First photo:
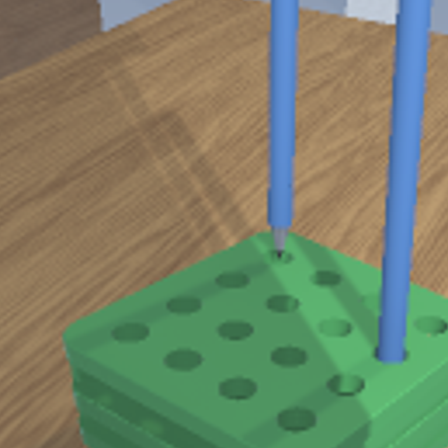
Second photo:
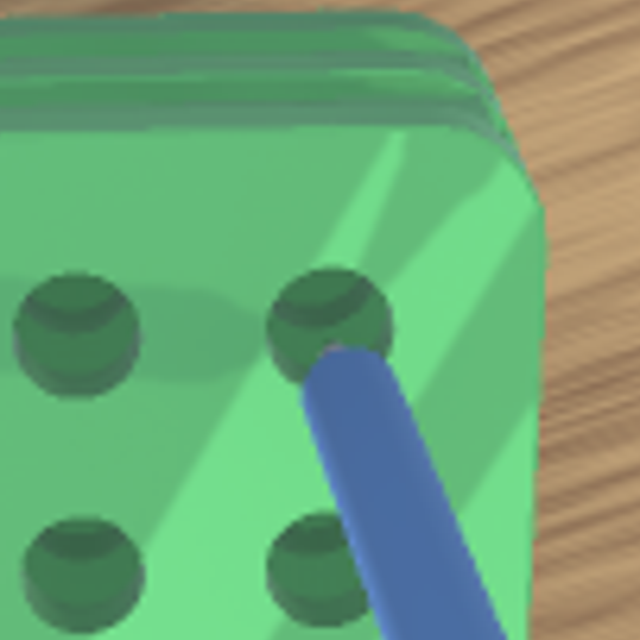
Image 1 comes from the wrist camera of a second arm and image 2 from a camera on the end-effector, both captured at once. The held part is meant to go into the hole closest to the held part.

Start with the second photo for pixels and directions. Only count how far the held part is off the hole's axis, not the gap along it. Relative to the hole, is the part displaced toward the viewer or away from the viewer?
Away from the viewer
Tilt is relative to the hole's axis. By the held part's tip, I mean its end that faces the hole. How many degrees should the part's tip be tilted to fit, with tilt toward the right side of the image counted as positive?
3°
